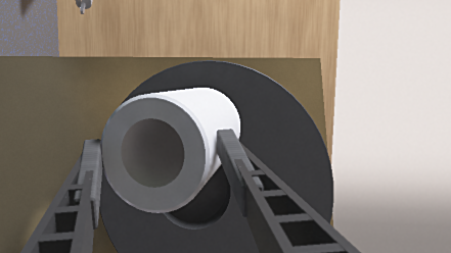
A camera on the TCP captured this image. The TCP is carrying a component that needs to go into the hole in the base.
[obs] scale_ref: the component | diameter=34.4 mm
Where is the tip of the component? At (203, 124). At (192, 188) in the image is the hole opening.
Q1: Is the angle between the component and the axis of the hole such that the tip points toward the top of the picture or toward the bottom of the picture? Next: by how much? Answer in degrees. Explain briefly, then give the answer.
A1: Tip at (203, 124)
50 mm back along its center line: (180, 137)
If it were straight, that would be at (212, 130)
The difference has a component of 6.6 px toward the bottom of the picture
At about 2.78 px/mm, that's 6.6 / 2.78 = 2.4 mm
Its tail end leans asin(2.4 / 50) = 3° that way, so its tip points toward the top of the picture
Final answer: up, 3°
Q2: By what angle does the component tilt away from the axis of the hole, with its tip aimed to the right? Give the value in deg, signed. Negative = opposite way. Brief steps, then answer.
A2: Tip at (203, 124)
50 mm back along its center line: (180, 137)
If it were straight, that would be at (212, 130)
The difference has a component of 31.7 px to the left
At about 2.69 px/mm, that's 31.7 / 2.69 = 11.8 mm
Its tail end leans asin(11.8 / 50) = 14° that way, so its tip points to the right
Final answer: +14
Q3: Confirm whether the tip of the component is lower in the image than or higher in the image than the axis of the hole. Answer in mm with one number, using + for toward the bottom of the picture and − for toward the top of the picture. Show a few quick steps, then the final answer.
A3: Tip at (203, 124), hole at (192, 188)
Gap along the axis ≈ 21.2 mm
Pushed straight in, it lands at (200, 122)
Its miss has a component of 65.7 px toward the top of the picture
Scale that way ≈ 2.06 px/mm
Offset = 65.7 / 2.06 = 31.9 mm
Final answer: -31.9
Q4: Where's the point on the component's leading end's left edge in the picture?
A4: (168, 123)
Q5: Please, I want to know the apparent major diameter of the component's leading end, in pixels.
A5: 76 px
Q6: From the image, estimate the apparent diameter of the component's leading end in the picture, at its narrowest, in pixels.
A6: 71 px
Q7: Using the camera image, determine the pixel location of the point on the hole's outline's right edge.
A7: (230, 188)
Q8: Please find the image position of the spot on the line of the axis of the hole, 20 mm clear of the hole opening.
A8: (194, 195)
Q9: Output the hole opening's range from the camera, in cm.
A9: 26.2 cm
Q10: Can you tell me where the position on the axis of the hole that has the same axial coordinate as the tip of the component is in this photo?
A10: (194, 196)
